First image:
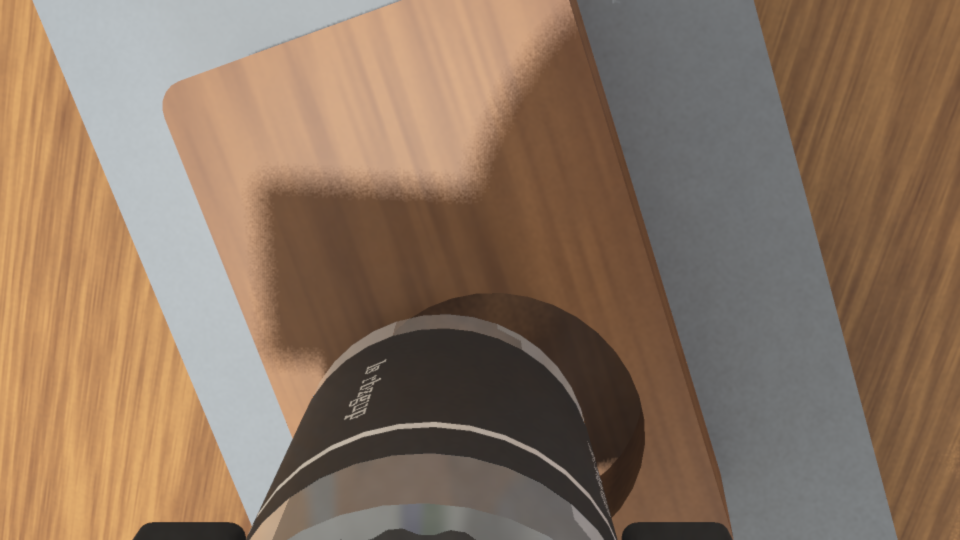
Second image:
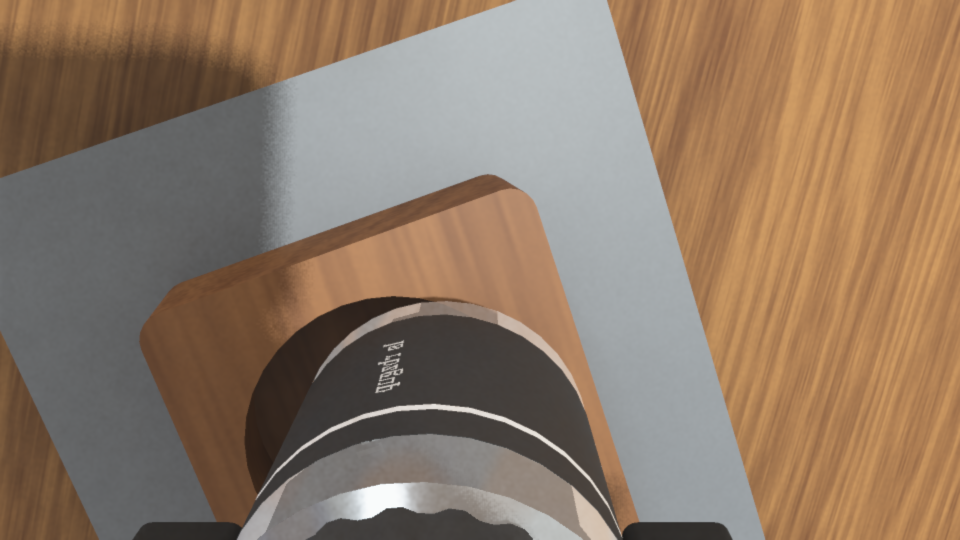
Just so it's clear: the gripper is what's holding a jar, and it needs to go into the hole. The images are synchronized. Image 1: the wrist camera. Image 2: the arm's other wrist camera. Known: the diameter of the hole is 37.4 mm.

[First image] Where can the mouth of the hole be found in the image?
[498, 431]
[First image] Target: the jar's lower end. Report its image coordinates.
[445, 445]
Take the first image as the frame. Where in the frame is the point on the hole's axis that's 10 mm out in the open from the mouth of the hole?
[487, 466]
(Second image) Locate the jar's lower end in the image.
[444, 432]
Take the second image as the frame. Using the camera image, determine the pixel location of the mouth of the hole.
[392, 437]
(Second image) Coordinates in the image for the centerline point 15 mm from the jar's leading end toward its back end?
[440, 485]
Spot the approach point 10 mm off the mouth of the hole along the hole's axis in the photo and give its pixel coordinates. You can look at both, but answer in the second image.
[397, 467]
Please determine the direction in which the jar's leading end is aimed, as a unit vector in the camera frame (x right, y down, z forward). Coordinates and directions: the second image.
[0.00, -0.22, 0.97]
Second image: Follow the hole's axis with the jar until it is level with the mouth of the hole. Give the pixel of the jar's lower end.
[442, 426]
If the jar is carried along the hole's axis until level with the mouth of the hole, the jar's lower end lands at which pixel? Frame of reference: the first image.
[448, 436]
